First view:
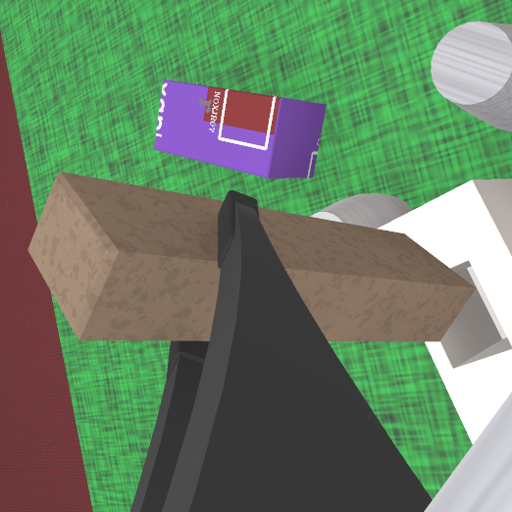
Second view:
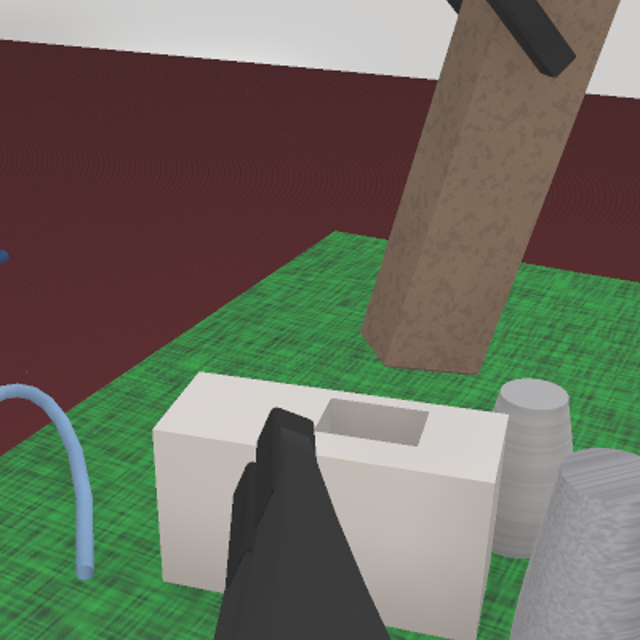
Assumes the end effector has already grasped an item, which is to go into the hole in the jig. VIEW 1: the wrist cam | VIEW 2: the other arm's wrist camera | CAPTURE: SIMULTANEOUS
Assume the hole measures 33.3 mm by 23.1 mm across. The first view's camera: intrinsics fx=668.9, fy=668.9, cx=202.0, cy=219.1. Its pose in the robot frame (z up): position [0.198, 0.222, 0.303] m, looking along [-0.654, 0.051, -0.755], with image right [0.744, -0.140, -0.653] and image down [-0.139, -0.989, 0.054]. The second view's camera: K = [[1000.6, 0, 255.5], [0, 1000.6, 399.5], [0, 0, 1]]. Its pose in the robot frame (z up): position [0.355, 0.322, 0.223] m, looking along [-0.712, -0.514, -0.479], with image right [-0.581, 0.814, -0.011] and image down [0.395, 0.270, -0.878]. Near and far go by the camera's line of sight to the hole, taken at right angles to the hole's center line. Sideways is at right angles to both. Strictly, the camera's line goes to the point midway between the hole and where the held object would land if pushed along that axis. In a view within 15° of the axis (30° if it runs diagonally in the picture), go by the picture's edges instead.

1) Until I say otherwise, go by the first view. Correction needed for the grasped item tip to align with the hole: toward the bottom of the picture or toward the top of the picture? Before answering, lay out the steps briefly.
Leading end at [423, 286], hole at [460, 315]
Gap along the axis ≈ 27.2 mm
Pushed straight in, it lands at [453, 276]
Its miss has a component of 38.6 px toward the top of the picture
Scale that way ≈ 2.86 px/mm
Offset = 38.6 / 2.86 = 13.5 mm
=> down
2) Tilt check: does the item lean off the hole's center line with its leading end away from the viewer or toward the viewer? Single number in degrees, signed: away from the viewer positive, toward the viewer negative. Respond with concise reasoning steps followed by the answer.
Leading end at [423, 286]
50 mm back along its center line: [325, 276]
If it were straight, that would be at [350, 309]
The difference has a component of 12.6 px away from the viewer
At about 3.11 px/mm, that's 12.6 / 3.11 = 4.1 mm
Its back end leans asin(4.1 / 50) = 5° that way, so its leading end points toward the viewer
=> -5
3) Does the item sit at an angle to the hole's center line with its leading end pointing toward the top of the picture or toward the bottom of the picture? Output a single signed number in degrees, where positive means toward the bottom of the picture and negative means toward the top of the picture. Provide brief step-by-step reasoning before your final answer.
Leading end at [423, 286]
50 mm back along its center line: [325, 276]
If it were straight, that would be at [350, 309]
The difference has a component of 40.7 px toward the top of the picture
At about 3.63 px/mm, that's 40.7 / 3.63 = 11.2 mm
Its back end leans asin(11.2 / 50) = 13° that way, so its leading end points toward the bottom of the picture
=> 13
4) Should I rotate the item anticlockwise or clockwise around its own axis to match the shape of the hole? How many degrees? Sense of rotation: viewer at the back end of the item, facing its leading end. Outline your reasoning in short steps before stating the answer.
Across its leading end, its midline runs from [408, 308] to [438, 262]
Matched to the hole, that would run from [400, 296] to [447, 275]
So it's rolled about 32° anticlockwise
=> 32° clockwise
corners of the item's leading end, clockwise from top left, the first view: [407, 238], [473, 289], [440, 336], [379, 283]
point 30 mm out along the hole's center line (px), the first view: [427, 329]
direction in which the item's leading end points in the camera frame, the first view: [0.77, 0.12, 0.63]
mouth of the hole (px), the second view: [372, 421]
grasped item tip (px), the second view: [417, 356]
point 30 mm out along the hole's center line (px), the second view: [376, 337]
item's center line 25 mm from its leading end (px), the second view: [443, 281]
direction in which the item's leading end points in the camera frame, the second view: [-0.23, 0.86, 0.46]
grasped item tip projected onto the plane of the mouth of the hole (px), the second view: [411, 433]
